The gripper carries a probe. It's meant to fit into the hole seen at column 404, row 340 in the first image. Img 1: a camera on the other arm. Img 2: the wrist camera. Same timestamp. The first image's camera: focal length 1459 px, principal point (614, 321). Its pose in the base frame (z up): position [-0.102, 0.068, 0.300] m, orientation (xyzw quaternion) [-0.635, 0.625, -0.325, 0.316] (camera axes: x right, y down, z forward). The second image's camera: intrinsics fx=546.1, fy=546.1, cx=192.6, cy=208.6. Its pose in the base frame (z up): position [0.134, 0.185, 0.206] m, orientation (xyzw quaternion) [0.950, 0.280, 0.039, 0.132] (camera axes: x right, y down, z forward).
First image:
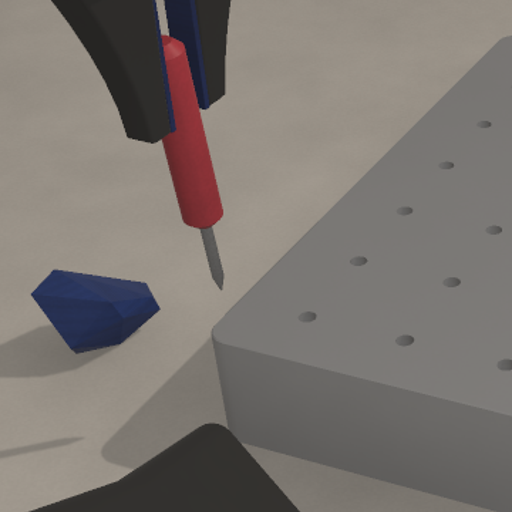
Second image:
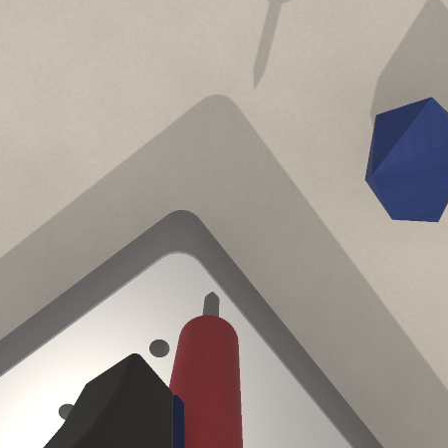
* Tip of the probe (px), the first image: (221, 289)
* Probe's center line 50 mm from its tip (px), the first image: (173, 94)
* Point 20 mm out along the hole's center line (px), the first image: (398, 263)
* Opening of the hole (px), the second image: (68, 412)
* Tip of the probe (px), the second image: (212, 292)
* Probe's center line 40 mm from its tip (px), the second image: (202, 423)
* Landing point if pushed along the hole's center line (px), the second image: (211, 277)
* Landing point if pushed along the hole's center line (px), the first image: (225, 314)

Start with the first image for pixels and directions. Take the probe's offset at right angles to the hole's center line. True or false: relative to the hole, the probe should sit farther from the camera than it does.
False

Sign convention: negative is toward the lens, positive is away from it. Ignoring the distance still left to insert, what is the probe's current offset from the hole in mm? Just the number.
17.9

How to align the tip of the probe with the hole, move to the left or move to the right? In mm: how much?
Right, 37.4 mm

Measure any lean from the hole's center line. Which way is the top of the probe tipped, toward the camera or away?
toward

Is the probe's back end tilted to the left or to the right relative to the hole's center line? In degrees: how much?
Left, 3°

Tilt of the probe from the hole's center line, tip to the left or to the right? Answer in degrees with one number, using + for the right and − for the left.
+3
